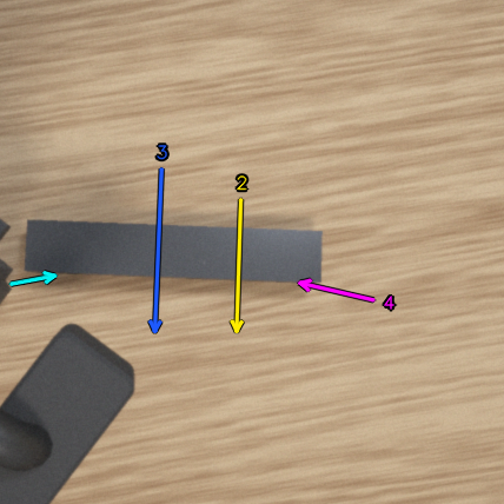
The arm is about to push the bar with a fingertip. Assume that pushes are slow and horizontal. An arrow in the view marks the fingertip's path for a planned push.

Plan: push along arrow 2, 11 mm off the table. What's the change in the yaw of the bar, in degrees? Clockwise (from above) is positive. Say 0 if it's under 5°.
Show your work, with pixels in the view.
The push goes from (240, 199) to (236, 331).
In the view, it goes mostly down.
The center of mass is at (173, 252).
The push's line passes right of the center of mass.
Pushing down, right of the center of mass, turns it clockwise.
Answer: 39
